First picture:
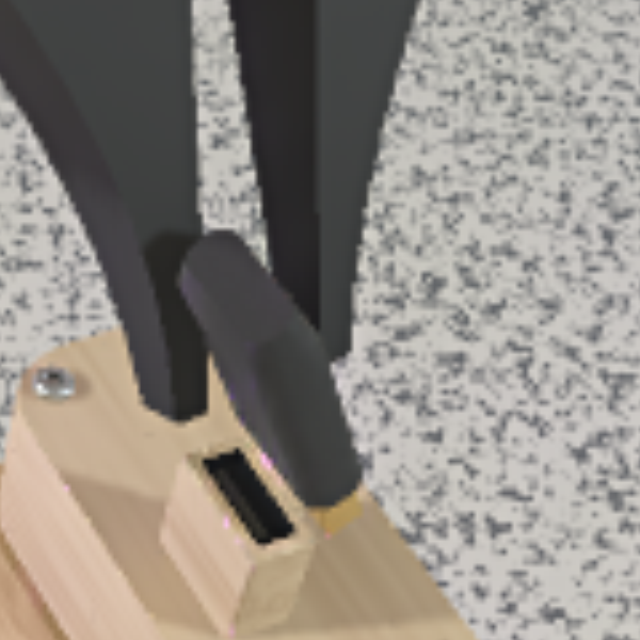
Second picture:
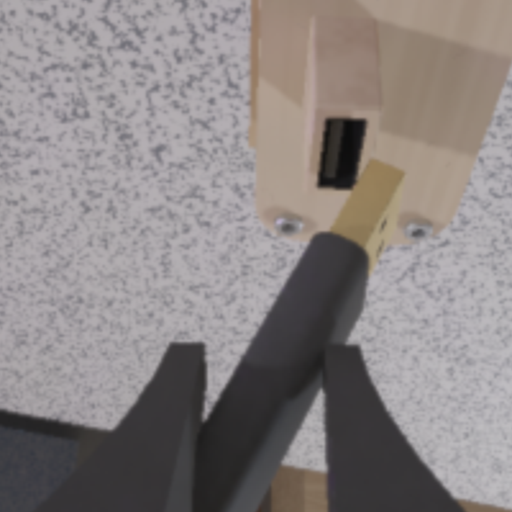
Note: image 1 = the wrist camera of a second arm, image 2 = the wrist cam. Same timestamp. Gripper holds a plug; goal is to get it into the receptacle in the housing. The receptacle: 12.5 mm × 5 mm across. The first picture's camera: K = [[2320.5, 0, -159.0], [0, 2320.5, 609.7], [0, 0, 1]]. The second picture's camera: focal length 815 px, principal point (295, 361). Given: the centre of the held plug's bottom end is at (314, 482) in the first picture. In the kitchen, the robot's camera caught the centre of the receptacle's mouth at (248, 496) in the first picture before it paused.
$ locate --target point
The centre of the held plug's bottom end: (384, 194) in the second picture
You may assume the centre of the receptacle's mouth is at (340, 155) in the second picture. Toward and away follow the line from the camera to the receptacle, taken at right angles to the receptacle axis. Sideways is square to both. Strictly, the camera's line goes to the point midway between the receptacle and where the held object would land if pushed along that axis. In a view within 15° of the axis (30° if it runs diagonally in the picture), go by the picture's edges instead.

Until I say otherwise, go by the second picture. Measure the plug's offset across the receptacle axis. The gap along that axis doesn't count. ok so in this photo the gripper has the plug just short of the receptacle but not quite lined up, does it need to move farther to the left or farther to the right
farther to the left
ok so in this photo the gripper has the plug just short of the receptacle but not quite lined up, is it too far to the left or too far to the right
too far to the right
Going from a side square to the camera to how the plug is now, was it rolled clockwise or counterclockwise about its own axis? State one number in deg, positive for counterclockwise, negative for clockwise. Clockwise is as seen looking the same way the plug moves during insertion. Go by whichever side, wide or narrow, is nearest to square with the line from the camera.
12
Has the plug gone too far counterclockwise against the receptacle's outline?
Yes
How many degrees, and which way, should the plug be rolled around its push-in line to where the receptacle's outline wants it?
3° clockwise.
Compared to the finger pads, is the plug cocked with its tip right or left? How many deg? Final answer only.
27° right
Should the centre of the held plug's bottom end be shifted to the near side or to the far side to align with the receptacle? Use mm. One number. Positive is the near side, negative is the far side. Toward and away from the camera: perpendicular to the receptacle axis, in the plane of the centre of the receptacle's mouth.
4
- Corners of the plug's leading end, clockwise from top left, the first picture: (264, 452), (299, 428), (365, 513), (328, 537)
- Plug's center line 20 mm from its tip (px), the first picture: (287, 412)
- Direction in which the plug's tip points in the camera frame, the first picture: [0.31, 0.29, 0.90]
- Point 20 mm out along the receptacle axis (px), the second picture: (345, 297)
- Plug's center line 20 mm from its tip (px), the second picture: (310, 326)
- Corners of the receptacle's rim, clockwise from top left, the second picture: (325, 116), (368, 118), (354, 190), (315, 188)
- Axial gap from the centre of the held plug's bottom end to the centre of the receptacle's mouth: 3 mm
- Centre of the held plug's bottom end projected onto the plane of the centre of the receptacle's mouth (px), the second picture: (383, 173)
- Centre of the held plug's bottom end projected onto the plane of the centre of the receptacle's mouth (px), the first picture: (307, 500)
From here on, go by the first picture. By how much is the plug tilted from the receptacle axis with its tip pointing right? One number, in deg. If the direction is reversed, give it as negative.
14
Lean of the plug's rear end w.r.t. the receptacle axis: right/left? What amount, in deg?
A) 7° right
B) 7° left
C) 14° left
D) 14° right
C
